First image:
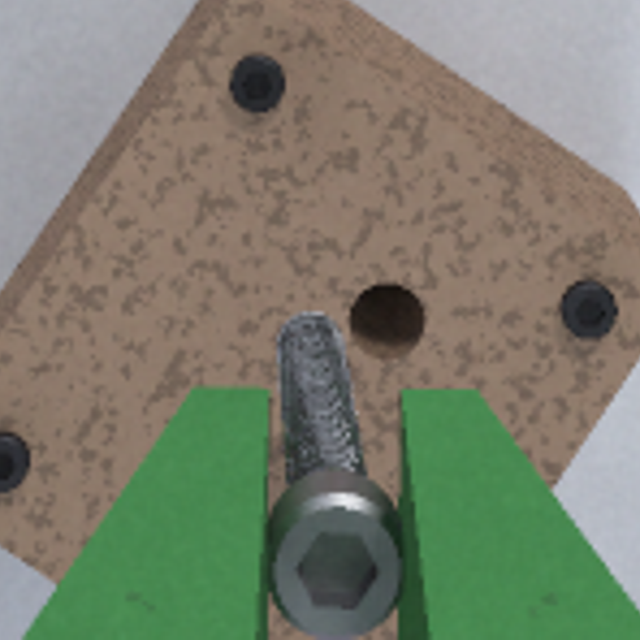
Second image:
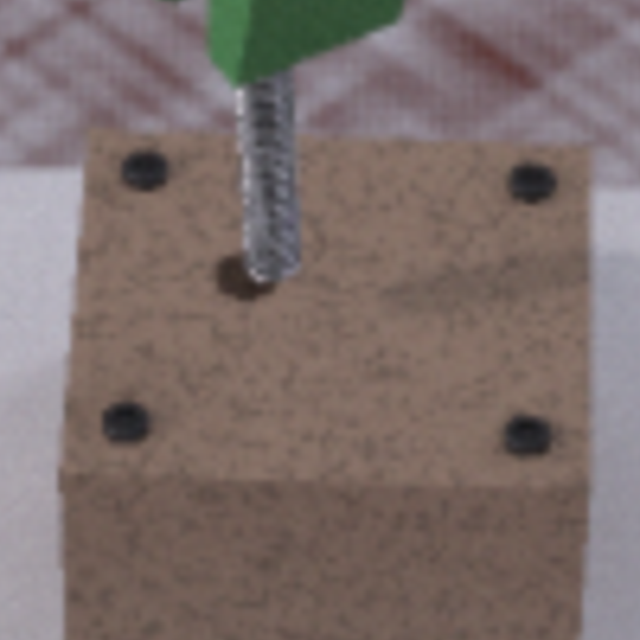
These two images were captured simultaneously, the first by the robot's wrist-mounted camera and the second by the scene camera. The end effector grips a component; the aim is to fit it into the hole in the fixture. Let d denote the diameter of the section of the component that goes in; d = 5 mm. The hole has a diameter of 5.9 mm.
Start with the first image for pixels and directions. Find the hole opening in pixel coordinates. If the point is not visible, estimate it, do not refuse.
[387, 321]
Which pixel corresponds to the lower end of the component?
[310, 343]
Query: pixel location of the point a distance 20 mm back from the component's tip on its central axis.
[322, 445]
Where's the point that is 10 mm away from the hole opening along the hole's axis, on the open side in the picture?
[394, 369]
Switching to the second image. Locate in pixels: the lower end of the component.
[273, 263]
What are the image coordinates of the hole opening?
[246, 276]
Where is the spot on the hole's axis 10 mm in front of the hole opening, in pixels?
[246, 194]
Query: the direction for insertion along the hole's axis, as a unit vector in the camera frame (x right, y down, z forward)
[-0.02, 0.61, 0.79]
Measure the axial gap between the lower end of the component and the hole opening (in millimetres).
7.2
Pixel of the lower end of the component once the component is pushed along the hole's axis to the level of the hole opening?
[273, 321]
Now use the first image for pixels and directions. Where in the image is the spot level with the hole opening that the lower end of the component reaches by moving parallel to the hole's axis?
[309, 310]
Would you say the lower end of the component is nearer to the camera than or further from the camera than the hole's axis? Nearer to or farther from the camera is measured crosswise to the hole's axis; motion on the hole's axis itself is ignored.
Nearer
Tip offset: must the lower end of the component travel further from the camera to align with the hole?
Yes
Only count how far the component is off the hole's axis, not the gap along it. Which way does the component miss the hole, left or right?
left
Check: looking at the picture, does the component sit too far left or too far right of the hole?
Too far left
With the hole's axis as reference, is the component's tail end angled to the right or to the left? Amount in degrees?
2° right
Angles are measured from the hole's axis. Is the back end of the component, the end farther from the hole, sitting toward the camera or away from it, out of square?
Toward the camera
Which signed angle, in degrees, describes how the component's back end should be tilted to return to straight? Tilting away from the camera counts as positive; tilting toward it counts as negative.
+2°
